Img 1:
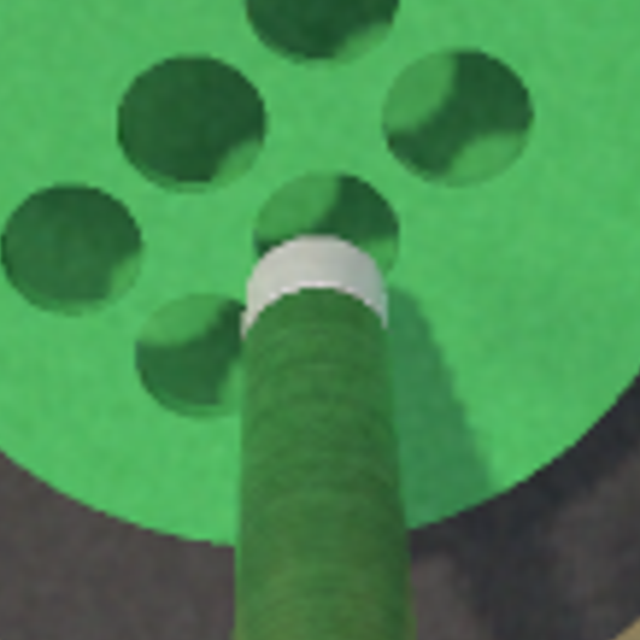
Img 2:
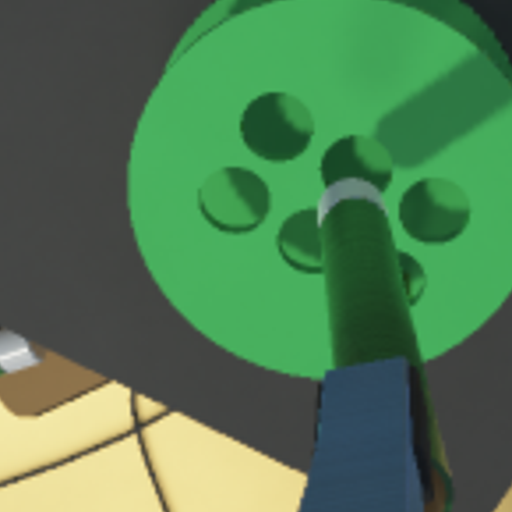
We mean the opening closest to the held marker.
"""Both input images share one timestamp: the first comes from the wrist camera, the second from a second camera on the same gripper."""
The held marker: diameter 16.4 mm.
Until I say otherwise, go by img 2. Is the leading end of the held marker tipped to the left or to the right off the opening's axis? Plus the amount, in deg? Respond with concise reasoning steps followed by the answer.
Leading end at x=351, y=209
50 mm back along its center line: x=365, y=294
If it were straight, that would be at x=345, y=308
The difference has a component of 19.0 px to the right
At about 4.85 px/mm, that's 19.0 / 4.85 = 3.9 mm
Its back end leans asin(3.9 / 50) = 4° that way, so its leading end points to the left
Answer: 4° left

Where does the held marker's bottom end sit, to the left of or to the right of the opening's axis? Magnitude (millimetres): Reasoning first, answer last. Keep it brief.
Leading end at x=351, y=209, opening at x=356, y=169
Gap along the axis ≈ 22.8 mm
Pushed straight in, it lands at x=353, y=173
Its miss has a component of 3.3 px to the left
Scale that way ≈ 3.86 px/mm
Offset = 3.3 / 3.86 = 0.9 mm
Answer: 0.9 mm left

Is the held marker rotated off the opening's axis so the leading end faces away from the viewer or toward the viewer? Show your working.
If it were straight, the held marker would be seen about 24° from end-on
It's seen about 21° from end-on
Its back end leans 24 - 21 = 3° toward the viewer, so its leading end points away from the viewer
Answer: Away
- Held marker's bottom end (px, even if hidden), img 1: x=315, y=294
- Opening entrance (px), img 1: x=326, y=239
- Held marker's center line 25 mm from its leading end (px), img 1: x=318, y=396
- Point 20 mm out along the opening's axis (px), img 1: x=322, y=294
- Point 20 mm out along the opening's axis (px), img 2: x=355, y=200
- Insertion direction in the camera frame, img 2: [0.01, -0.32, 0.95]
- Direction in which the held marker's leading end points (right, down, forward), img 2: [-0.07, -0.26, 0.96]
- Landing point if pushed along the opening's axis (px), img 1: x=320, y=231
